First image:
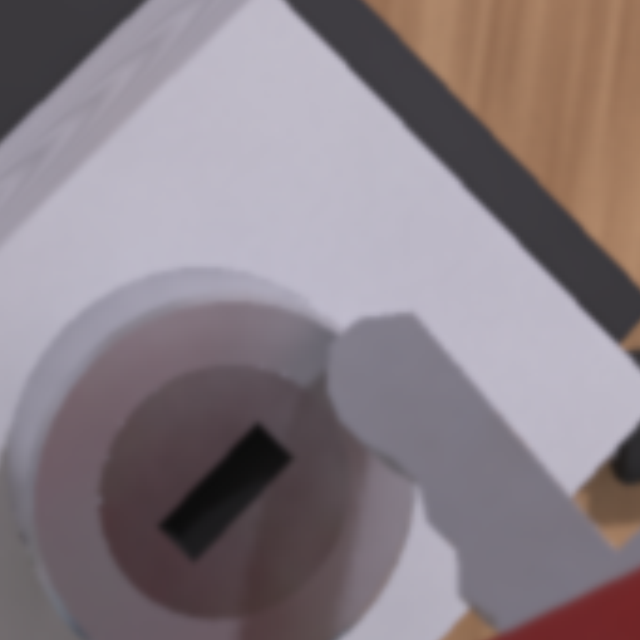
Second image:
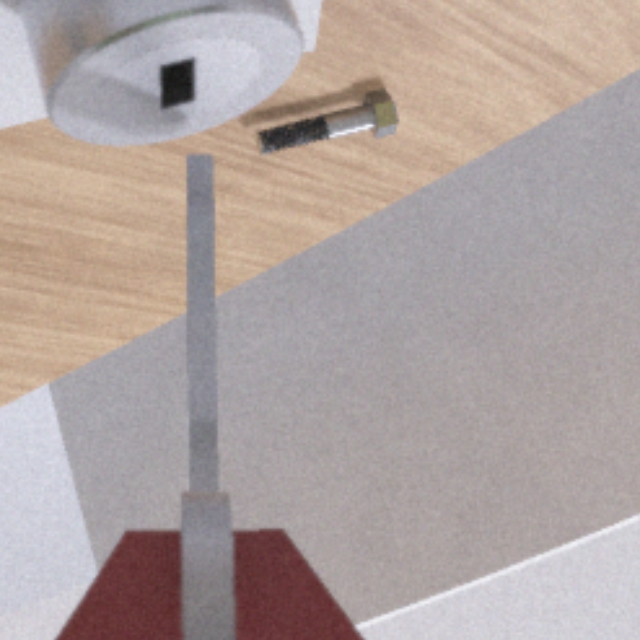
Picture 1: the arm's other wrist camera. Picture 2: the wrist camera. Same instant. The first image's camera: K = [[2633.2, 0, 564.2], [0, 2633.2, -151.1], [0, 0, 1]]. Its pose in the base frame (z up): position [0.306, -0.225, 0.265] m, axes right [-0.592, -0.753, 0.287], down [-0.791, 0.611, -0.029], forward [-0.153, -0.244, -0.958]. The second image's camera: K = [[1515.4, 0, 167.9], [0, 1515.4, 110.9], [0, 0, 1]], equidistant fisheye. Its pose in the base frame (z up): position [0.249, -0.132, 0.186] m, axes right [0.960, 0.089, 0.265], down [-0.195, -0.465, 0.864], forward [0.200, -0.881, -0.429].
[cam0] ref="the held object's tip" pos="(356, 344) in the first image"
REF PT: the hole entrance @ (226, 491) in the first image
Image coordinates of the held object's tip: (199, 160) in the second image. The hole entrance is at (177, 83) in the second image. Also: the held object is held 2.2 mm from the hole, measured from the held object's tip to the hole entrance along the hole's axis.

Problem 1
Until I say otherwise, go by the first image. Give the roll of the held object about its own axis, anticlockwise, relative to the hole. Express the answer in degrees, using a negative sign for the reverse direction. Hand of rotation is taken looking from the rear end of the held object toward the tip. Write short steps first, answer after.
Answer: Across its tip, its midline runs from (341, 357) to (370, 331)
Matched to the hole, that would run from (342, 357) to (370, 330)
So it's rolled about 2° clockwise
=> -2
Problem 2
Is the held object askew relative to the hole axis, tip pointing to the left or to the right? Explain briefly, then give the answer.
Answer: Tip at (356, 344)
20 mm back along its center line: (506, 538)
If it were straight, that would be at (459, 418)
The difference has a component of 52.0 px to the right
At about 23.69 px/mm, that's 52.0 / 23.69 = 2.2 mm
Its rear end leans asin(2.2 / 20) = 6° that way, so its tip points to the left
=> Left
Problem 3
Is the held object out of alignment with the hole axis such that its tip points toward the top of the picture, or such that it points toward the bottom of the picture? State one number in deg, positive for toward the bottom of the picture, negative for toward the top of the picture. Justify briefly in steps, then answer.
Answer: Tip at (356, 344)
20 mm back along its center line: (506, 538)
If it were straight, that would be at (459, 418)
The difference has a component of 127.5 px toward the bottom of the picture
At about 24.62 px/mm, that's 127.5 / 24.62 = 5.2 mm
Its rear end leans asin(5.2 / 20) = 15° that way, so its tip points toward the top of the picture
=> -15
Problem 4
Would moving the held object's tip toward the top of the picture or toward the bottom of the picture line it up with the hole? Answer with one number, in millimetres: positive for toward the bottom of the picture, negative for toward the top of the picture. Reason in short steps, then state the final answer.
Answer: Tip at (356, 344), hole at (226, 491)
Gap along the axis ≈ 2.2 mm
Pushed straight in, it lands at (346, 337)
Its miss has a component of 147.8 px toward the top of the picture
Scale that way ≈ 20.79 px/mm
Offset = 147.8 / 20.79 = 7.1 mm
=> 7.1
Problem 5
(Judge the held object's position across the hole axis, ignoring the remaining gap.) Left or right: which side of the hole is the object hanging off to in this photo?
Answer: right
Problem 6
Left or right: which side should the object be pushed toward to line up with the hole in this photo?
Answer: left
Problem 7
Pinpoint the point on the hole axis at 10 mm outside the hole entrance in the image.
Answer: (262, 537)
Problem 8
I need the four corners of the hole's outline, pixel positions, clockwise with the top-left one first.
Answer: (257, 420), (295, 457), (194, 563), (155, 526)
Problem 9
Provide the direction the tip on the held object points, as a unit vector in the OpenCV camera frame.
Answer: [-0.38, -0.23, 0.90]
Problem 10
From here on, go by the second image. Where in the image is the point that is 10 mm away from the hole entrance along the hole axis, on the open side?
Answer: (217, 209)
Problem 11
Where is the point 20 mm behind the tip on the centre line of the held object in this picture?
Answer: (202, 409)
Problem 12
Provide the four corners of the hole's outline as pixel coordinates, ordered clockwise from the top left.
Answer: (158, 65), (196, 55), (195, 100), (160, 109)
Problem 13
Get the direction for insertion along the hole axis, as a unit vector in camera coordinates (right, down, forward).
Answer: [-0.26, -0.86, 0.43]
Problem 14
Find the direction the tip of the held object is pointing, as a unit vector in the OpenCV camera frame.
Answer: [0.00, -0.85, 0.53]
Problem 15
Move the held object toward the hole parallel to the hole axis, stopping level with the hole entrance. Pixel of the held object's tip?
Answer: (191, 135)
